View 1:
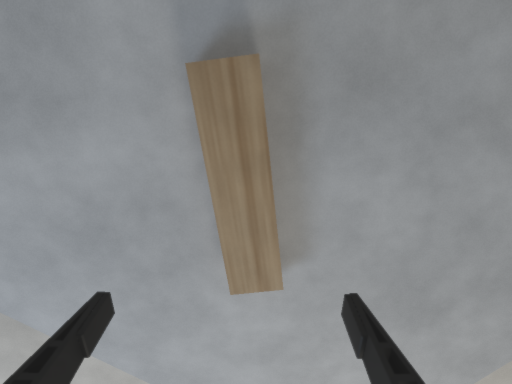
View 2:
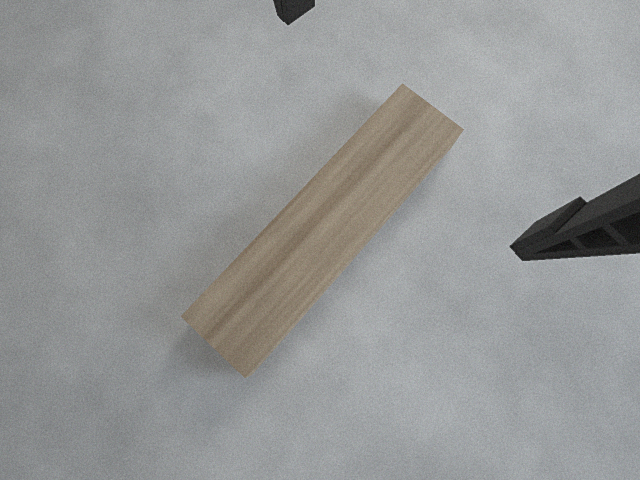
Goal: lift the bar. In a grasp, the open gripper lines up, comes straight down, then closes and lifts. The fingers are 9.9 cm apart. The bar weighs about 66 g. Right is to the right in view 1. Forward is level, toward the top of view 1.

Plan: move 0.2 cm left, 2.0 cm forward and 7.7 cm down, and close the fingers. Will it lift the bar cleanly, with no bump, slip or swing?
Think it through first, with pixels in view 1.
Open fingertips: (158, 191) and (310, 193)
Their height above the table: 0.5 cm
Way in: clear.
The fingers overlap it by 1.5 cm from their tips.
Width at the pads: 3.8 cm
Once gripped, the pads press on it about 5° from head-on.
Weight: about 66 g
Center of mass: (242, 188), 0.5 cm horizontally from the middle of where it's gripped
The pads can hold that.
Answer: Yes
